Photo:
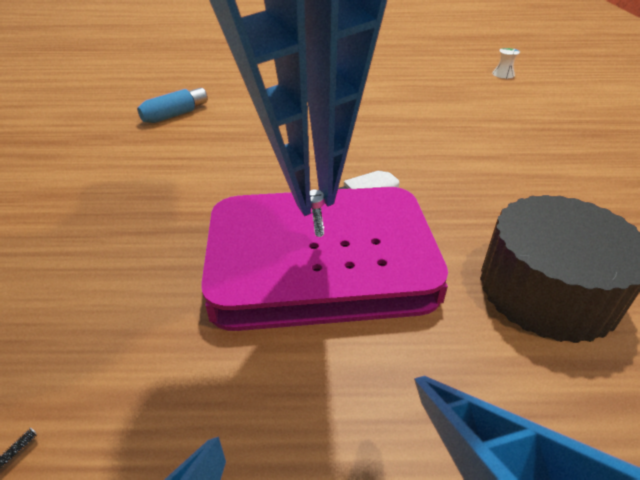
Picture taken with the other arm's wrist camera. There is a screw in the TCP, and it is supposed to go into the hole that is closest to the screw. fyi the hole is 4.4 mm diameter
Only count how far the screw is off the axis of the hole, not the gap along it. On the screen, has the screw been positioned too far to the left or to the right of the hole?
It has been positioned too far to the right.
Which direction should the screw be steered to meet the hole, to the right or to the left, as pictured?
It should be steered to the left.
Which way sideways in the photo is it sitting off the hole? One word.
right
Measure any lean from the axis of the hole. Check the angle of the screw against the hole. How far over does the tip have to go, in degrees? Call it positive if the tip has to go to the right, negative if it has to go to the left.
-4°
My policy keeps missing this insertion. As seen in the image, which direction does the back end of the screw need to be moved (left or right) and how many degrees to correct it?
Right, 4 degrees
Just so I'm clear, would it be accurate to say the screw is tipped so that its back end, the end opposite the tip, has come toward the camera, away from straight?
Yes
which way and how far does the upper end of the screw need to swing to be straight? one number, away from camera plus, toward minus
+6°
